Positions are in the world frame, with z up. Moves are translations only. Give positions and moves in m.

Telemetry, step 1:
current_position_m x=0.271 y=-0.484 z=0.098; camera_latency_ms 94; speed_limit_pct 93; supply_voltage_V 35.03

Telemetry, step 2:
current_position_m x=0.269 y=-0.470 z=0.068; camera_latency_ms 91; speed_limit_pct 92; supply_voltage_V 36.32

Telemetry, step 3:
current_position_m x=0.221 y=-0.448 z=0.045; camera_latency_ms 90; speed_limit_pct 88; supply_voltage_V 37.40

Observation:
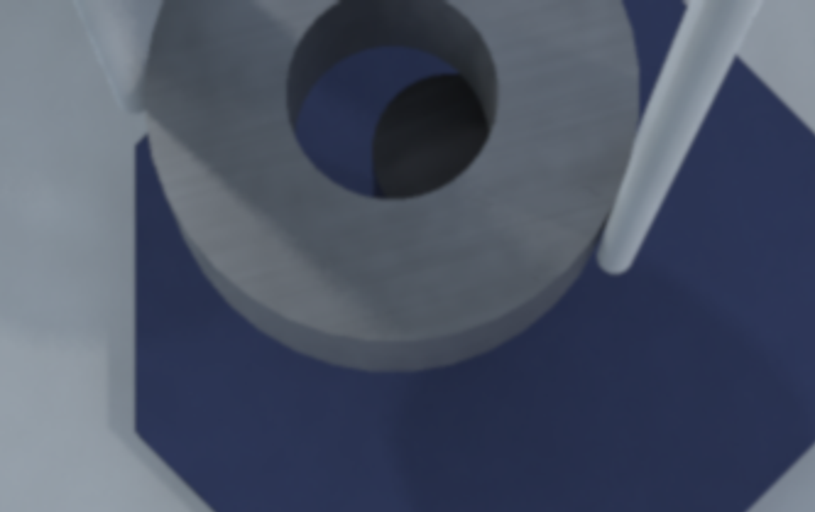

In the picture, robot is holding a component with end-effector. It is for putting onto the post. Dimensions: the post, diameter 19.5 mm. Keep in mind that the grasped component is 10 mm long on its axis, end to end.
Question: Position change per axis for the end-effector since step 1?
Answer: x=-0.050 y=0.036 z=-0.053
